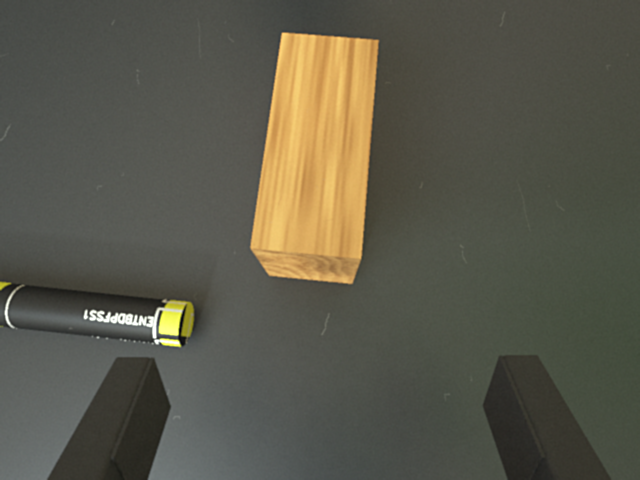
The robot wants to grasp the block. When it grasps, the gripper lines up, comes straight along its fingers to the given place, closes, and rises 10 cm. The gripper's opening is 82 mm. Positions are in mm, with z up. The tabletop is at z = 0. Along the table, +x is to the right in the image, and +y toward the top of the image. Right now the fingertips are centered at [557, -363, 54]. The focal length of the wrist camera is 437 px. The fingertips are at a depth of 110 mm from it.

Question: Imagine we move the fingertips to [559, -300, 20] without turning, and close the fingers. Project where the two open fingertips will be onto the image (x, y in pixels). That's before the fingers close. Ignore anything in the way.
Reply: [218, 197] and [443, 195]

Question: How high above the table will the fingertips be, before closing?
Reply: 20 mm

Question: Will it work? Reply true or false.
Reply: true

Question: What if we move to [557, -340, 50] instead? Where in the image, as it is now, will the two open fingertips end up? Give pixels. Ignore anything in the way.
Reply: [176, 293] and [476, 291]

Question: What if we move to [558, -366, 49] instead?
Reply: [171, 393] and [486, 391]

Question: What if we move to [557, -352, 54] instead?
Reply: [167, 338] and [485, 337]
